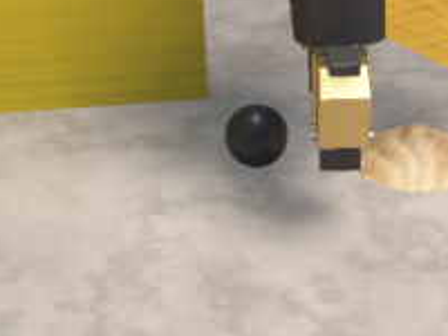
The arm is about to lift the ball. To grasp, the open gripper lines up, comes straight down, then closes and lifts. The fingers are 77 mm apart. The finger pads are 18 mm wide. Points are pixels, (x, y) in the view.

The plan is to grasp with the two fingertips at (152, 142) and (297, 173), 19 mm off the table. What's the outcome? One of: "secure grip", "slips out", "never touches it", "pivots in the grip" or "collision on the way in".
never touches it
